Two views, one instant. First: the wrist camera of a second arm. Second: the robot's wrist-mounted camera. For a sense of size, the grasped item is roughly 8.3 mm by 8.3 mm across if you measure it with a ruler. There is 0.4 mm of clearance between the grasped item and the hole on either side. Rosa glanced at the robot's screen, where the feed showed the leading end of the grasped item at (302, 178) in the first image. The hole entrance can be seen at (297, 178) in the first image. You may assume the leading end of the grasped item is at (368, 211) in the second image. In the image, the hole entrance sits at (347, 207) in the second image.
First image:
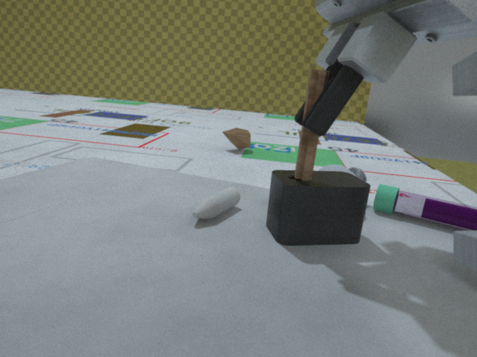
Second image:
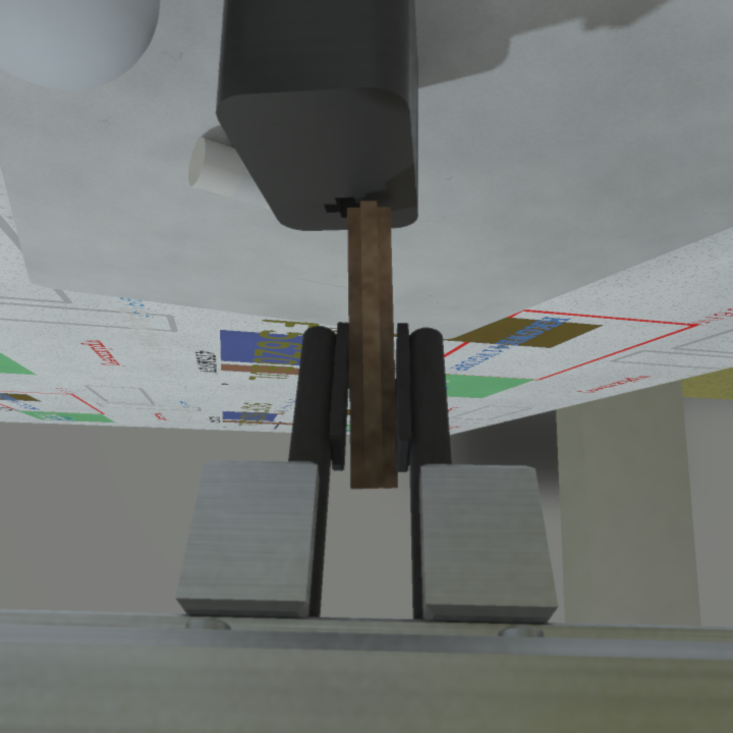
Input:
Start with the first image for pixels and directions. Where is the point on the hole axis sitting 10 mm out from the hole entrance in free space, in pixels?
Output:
(299, 159)
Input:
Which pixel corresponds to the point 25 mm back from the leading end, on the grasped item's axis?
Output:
(310, 129)
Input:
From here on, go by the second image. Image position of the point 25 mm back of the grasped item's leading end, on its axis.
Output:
(371, 336)
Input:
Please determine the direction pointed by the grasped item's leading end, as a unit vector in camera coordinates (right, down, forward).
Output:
[-0.02, -0.98, 0.21]
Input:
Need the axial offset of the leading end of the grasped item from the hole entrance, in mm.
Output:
1.4
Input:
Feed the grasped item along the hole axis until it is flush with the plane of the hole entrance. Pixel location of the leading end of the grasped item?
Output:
(369, 204)
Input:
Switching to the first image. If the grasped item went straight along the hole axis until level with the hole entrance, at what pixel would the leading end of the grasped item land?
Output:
(302, 180)
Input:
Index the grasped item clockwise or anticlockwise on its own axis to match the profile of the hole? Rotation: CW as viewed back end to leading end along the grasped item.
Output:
anticlockwise
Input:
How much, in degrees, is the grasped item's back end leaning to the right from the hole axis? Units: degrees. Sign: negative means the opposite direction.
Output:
1
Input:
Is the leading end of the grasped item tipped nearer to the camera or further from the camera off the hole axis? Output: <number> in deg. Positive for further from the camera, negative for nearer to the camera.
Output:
2
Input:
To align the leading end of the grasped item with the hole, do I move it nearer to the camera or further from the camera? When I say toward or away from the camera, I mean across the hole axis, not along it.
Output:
further
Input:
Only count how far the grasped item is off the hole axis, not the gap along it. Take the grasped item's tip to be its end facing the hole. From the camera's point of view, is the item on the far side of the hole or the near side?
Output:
The near side
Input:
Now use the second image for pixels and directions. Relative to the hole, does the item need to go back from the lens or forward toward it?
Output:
Back from the lens, 1.9 mm.
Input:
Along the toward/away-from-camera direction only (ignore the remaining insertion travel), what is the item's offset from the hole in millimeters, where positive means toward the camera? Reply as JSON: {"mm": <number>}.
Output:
{"mm": 1.9}
